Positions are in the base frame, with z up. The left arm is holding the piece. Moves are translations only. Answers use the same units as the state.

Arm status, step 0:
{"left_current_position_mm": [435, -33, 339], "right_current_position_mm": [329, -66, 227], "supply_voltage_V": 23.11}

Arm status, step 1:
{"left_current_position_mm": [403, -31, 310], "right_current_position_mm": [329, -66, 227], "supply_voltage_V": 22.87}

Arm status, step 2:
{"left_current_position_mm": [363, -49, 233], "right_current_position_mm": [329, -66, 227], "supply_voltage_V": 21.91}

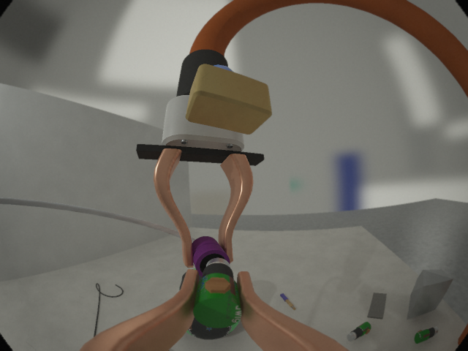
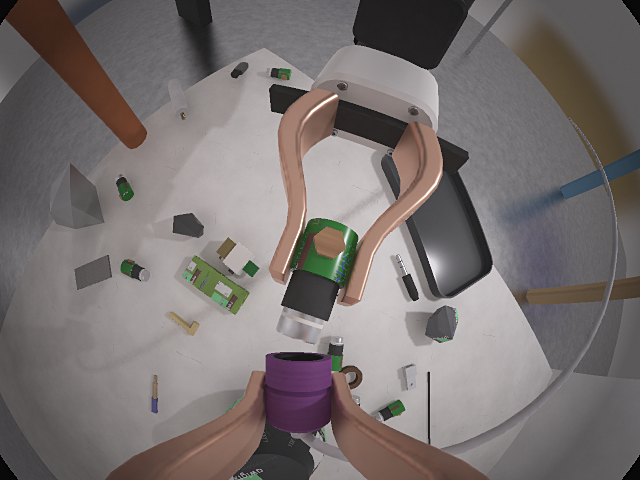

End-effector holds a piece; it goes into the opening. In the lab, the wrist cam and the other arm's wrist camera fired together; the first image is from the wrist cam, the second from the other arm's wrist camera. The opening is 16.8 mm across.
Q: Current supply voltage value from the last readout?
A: 21.91 V
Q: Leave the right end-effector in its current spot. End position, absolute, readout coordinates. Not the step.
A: [329, -66, 227]
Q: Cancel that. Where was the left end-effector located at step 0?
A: [435, -33, 339]
